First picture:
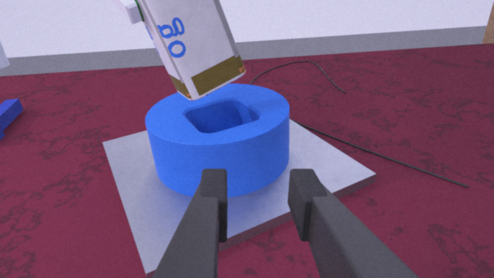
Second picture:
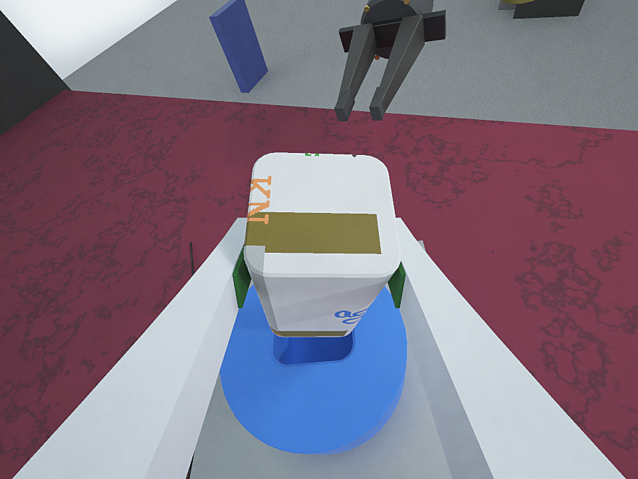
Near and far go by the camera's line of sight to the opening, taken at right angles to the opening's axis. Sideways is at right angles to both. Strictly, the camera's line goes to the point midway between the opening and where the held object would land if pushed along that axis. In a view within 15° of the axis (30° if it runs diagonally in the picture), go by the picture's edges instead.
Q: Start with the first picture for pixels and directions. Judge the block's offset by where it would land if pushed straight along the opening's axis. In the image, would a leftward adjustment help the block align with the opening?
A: No
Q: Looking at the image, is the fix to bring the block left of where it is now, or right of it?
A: The fix is to bring it right.
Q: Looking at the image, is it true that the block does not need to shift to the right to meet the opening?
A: No
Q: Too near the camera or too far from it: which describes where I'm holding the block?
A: Too near the camera.
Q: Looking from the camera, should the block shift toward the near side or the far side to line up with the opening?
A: Far side
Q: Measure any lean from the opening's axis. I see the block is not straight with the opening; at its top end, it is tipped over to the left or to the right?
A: It is tipped to the left.
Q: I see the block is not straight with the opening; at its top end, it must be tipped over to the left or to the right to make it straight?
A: It must be tipped to the right.
